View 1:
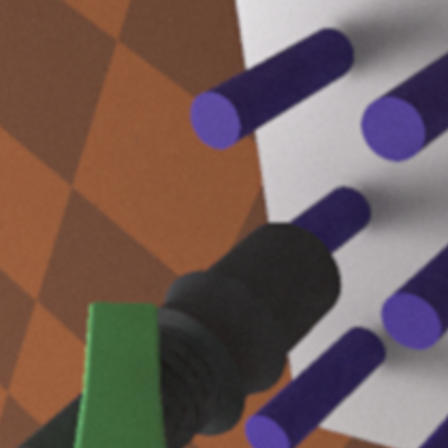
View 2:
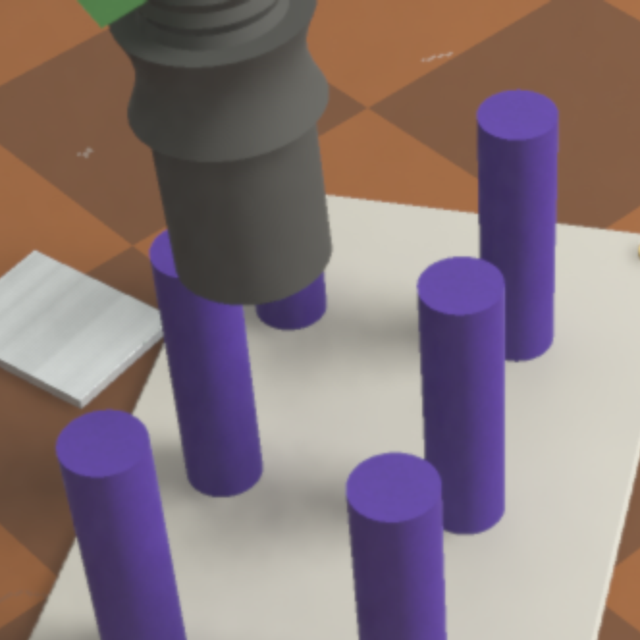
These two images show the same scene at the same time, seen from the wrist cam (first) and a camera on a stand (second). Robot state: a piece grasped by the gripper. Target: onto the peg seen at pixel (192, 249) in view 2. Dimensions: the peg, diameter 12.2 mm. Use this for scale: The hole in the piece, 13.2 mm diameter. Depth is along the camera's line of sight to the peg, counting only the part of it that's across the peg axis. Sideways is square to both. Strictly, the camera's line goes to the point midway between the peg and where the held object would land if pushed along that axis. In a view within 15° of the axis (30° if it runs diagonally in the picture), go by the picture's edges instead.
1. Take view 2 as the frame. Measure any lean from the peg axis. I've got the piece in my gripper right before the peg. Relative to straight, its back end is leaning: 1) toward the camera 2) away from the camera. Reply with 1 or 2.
2
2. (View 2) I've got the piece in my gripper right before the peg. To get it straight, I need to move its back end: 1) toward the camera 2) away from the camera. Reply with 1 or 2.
1
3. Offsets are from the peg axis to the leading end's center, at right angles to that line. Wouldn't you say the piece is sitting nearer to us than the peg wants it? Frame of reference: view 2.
Yes
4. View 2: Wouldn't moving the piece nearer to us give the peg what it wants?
No
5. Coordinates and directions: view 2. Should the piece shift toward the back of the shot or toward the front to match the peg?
Toward the back
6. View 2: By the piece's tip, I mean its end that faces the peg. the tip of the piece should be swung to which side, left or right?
left
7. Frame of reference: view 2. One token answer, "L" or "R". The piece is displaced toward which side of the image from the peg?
R
